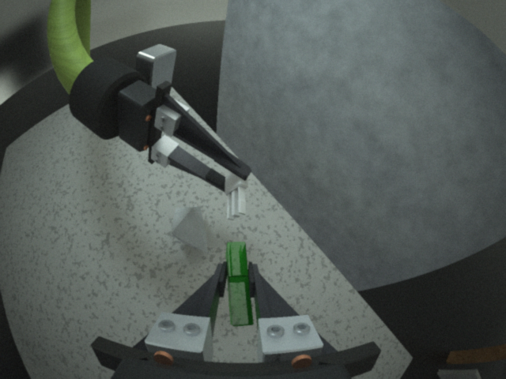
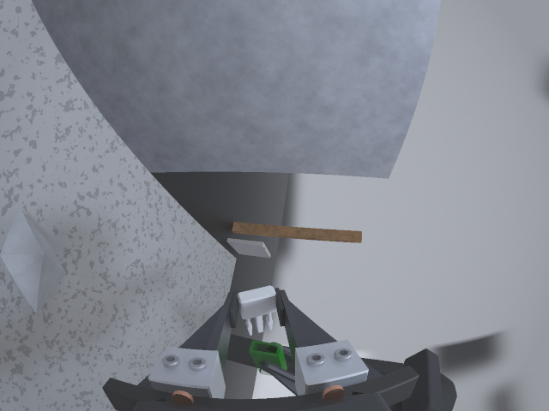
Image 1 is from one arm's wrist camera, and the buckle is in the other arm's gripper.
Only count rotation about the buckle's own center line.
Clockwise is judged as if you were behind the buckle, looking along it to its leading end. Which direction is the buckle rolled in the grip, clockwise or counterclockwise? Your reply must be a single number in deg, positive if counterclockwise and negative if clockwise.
+15
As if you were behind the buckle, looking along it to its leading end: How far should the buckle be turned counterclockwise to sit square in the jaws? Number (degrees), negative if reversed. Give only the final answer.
-15
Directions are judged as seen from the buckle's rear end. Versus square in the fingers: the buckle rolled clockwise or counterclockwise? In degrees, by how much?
Counterclockwise, 15°
